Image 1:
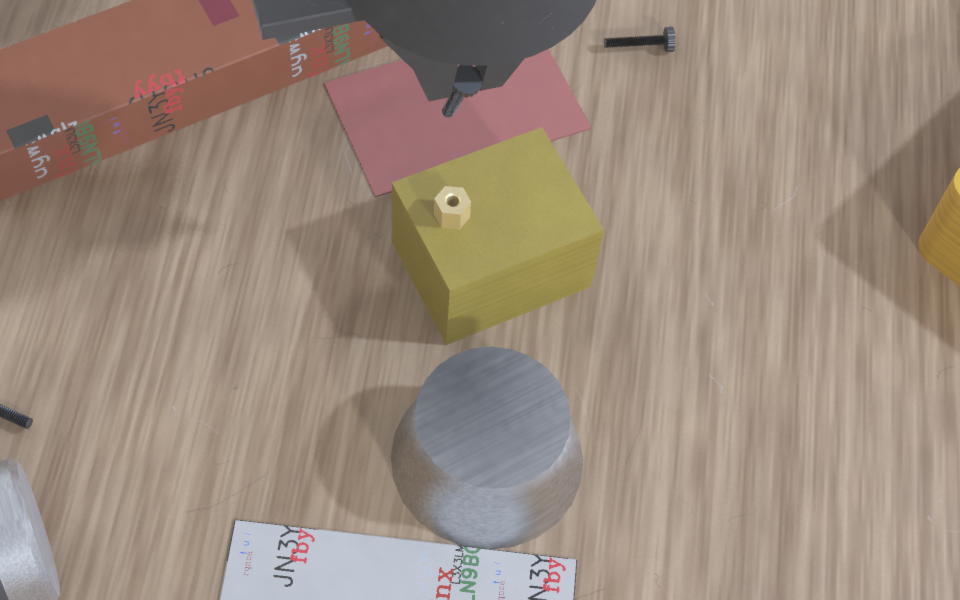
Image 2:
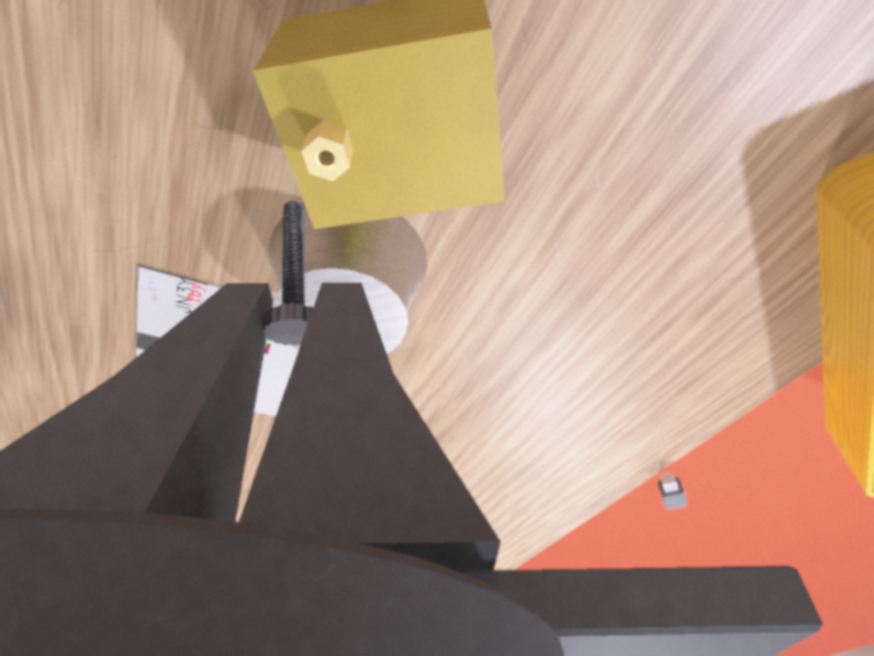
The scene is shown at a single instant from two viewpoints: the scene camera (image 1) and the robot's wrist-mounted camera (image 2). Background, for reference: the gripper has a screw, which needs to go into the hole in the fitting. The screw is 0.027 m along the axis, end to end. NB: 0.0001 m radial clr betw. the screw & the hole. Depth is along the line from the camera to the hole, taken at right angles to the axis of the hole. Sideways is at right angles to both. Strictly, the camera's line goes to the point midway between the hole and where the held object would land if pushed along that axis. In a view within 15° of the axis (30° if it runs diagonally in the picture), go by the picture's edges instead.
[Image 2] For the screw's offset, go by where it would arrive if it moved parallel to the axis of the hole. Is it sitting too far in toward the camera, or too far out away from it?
Too far in toward the camera
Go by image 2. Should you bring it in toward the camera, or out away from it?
Out away from it
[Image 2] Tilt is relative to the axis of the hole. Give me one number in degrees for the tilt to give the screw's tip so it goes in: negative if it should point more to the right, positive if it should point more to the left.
-11.8°
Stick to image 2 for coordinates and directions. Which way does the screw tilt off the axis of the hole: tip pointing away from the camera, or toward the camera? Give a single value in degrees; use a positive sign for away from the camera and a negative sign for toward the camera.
-13.2
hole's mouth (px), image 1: (452, 200)
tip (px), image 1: (448, 111)
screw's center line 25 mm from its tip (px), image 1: (465, 80)
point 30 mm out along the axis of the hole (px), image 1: (456, 147)
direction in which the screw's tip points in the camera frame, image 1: [-0.23, 0.25, 0.94]
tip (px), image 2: (293, 207)
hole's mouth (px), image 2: (325, 159)
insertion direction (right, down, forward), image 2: [-0.02, -0.72, 0.69]
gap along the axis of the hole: 35.5 mm
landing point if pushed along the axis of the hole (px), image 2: (319, 121)
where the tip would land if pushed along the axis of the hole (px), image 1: (444, 176)
